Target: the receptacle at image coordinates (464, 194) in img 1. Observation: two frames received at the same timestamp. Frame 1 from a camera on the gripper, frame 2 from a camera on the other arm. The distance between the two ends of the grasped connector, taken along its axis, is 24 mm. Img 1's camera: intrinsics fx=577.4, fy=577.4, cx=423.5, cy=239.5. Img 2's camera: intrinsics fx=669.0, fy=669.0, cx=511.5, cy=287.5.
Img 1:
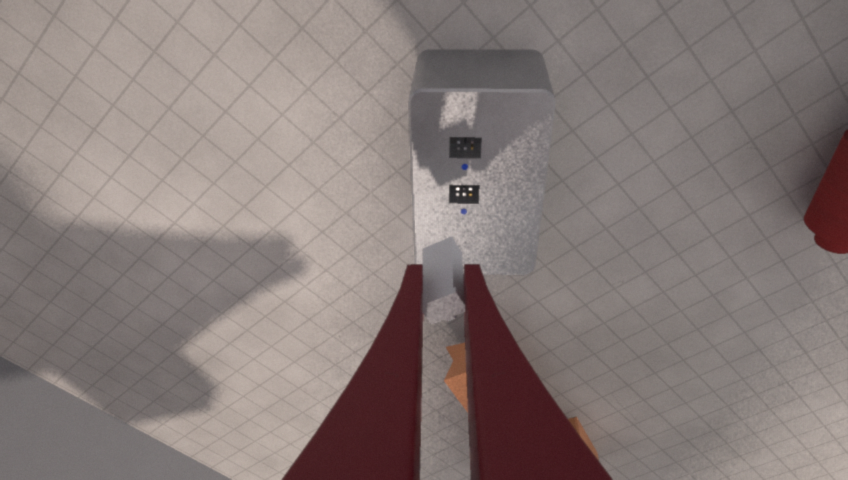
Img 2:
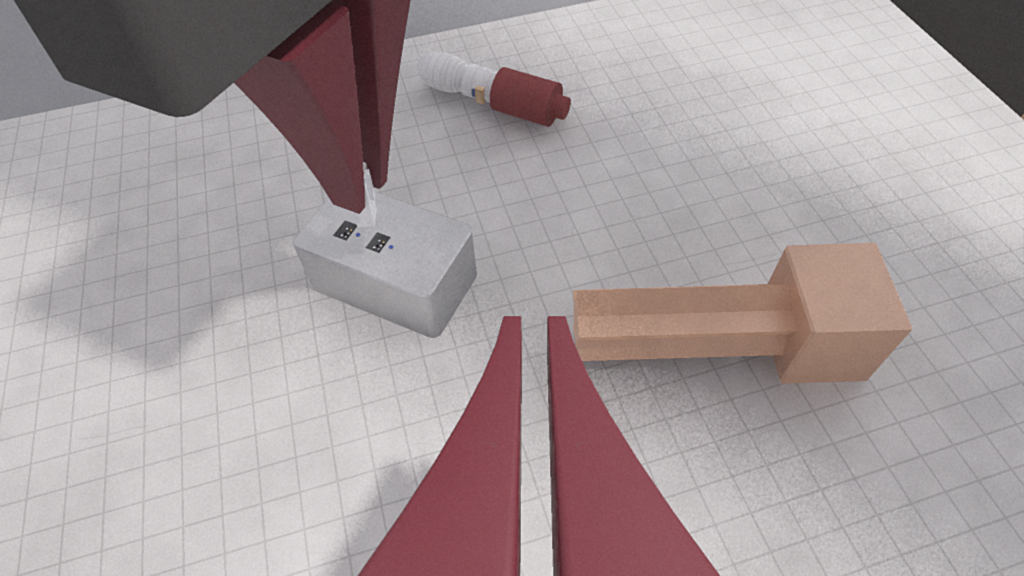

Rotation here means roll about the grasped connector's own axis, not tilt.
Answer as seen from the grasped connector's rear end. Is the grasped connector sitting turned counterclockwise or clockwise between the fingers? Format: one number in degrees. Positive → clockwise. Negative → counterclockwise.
-27.6

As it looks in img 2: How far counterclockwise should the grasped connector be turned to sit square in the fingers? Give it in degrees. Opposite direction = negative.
-27.6

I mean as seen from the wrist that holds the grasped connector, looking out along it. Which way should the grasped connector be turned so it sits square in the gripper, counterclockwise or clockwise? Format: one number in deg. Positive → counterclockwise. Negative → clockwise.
-27.6
